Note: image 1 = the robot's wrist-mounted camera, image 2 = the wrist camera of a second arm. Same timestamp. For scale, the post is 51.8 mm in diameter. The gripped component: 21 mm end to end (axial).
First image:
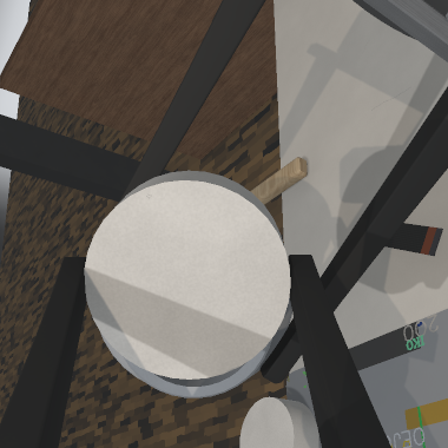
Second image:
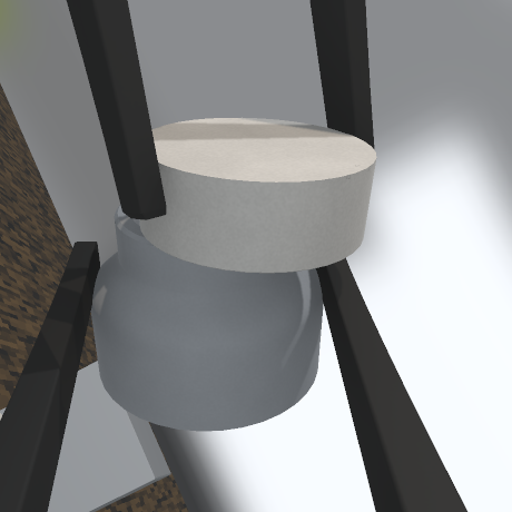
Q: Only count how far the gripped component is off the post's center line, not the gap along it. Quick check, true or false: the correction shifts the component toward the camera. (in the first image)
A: False
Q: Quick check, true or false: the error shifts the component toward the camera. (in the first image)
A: True
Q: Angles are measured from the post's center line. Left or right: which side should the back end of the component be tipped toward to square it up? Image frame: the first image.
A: Right
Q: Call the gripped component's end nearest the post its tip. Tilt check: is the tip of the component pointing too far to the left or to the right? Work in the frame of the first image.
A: right
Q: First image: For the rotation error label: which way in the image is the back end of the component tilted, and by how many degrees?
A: Left, 4°
